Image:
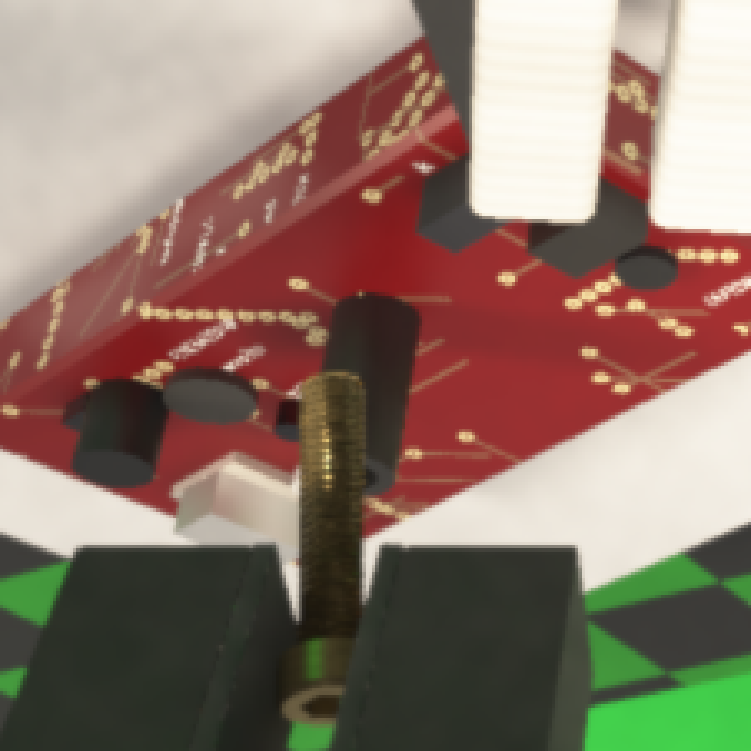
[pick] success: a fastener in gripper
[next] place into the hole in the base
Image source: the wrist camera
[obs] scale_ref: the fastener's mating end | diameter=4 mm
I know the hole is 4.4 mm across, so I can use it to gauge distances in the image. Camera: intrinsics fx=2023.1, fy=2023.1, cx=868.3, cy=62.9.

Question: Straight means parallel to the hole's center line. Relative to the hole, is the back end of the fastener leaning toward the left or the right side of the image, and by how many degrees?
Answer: Toward the right side, 9 degrees

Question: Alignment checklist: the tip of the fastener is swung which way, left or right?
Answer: left

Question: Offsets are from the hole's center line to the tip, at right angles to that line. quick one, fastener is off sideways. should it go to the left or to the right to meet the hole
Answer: to the right

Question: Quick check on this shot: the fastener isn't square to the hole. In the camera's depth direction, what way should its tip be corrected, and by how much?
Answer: Toward the camera, 3°

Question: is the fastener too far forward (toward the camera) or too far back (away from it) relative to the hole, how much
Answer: too far forward, 25 mm

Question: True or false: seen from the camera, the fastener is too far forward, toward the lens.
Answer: True

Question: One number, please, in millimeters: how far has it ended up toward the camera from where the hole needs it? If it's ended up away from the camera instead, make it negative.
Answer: +25 mm
